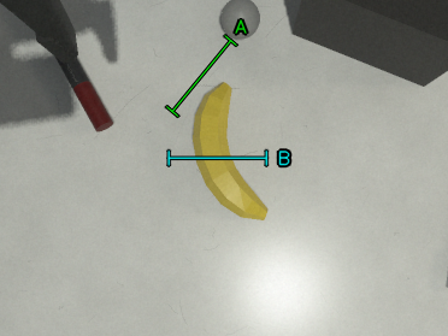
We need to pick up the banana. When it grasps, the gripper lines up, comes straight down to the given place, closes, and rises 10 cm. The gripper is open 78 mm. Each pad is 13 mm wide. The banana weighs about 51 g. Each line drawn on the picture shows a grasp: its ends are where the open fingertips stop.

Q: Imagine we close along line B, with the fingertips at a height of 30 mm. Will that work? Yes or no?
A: No
